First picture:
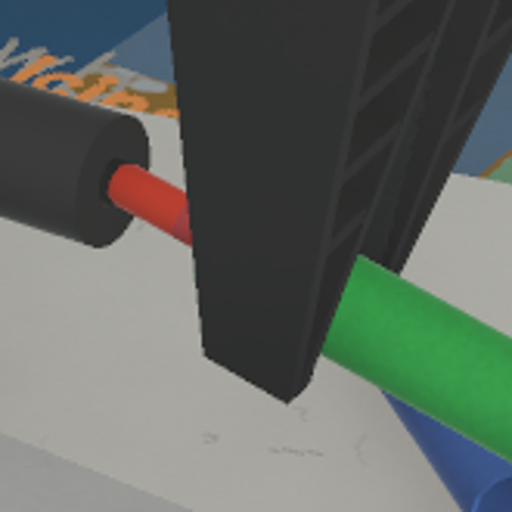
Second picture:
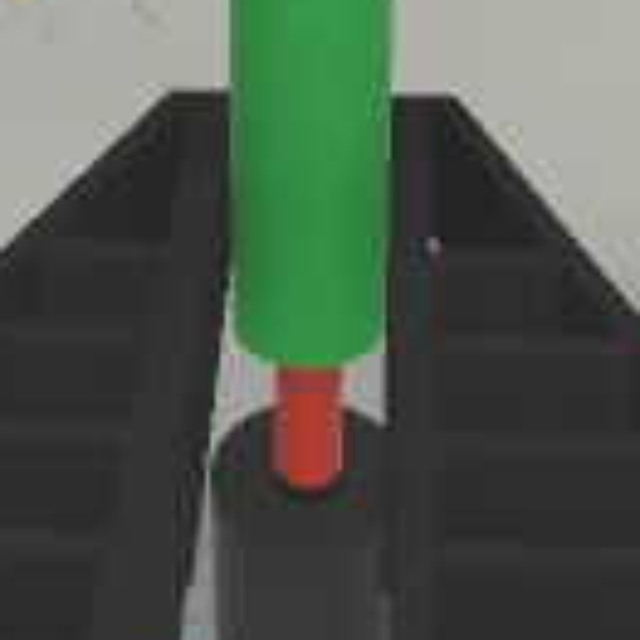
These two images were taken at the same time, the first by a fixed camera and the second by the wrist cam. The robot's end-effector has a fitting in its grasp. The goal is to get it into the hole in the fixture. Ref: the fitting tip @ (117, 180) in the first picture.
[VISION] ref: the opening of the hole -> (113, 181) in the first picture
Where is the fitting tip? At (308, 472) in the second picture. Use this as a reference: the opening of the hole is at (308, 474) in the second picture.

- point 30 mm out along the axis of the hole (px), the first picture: (402, 271)
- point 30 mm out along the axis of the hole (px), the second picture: (314, 136)
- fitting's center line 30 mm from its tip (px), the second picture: (310, 55)
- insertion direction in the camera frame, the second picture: [-0.03, 0.79, 0.61]
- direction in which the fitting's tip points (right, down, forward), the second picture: [-0.01, 0.92, 0.39]
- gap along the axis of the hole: 0.5 mm
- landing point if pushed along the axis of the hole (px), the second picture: (308, 477)
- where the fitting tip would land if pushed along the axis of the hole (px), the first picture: (113, 178)
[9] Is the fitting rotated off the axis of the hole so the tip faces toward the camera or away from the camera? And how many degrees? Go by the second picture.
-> toward, 14.6 deg
